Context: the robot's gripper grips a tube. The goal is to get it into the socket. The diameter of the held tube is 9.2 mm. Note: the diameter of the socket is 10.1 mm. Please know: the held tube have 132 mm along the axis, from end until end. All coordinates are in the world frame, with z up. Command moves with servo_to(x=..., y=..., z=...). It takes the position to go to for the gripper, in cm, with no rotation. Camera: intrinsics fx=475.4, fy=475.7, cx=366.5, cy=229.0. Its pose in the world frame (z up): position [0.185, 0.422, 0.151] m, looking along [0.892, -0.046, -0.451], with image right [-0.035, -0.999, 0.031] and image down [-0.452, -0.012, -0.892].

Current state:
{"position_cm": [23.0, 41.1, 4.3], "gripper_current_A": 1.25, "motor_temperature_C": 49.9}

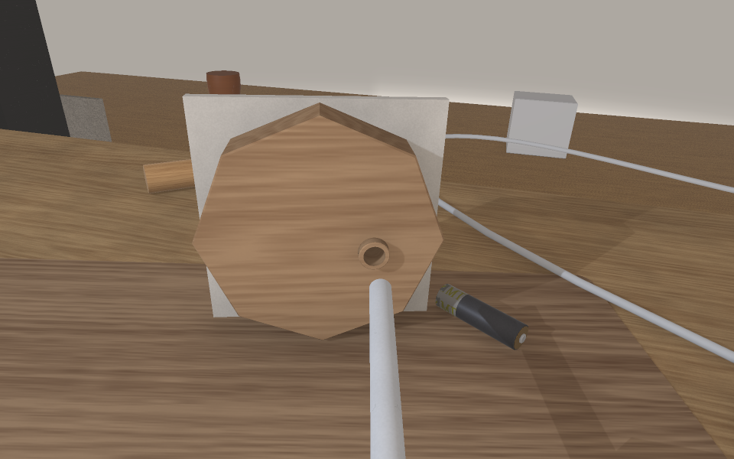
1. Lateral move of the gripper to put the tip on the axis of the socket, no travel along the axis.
servo_to(x=23.0, y=41.1, z=4.5)
